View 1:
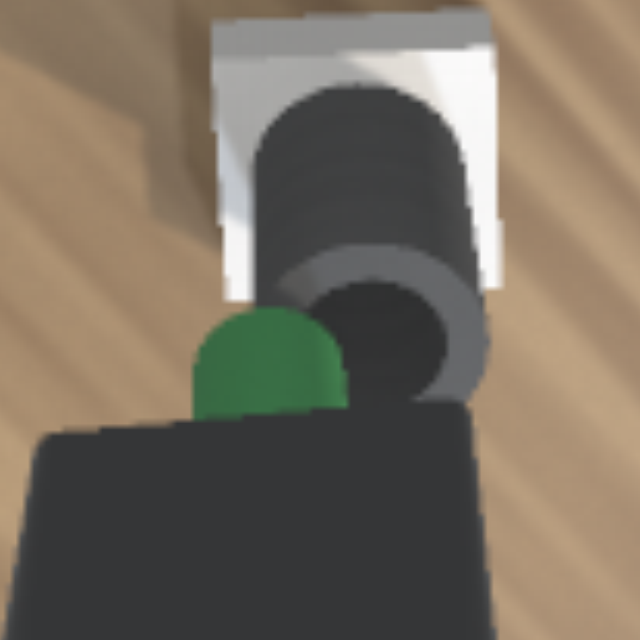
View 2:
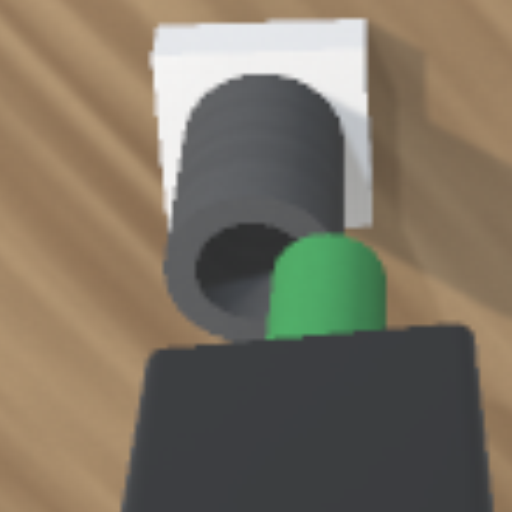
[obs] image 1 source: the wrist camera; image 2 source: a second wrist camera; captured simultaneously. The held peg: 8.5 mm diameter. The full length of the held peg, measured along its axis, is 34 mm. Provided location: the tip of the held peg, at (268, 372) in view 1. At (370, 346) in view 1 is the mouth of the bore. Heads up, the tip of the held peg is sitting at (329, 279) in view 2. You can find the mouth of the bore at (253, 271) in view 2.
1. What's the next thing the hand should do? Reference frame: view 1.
Shift the held peg 5.8 mm to the right. Then guide it straight in.
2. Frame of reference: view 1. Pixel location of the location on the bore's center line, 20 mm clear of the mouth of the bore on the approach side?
(389, 615)
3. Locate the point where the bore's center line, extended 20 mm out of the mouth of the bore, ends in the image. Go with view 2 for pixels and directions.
(235, 476)
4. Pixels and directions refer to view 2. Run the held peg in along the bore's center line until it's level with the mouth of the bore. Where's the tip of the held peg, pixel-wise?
(330, 266)
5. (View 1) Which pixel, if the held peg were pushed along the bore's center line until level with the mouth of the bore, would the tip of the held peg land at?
(267, 355)
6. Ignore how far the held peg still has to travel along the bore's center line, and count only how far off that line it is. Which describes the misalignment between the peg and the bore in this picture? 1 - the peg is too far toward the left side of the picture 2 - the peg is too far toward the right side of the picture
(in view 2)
2
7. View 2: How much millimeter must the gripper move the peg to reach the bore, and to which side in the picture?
5.8 mm to the left
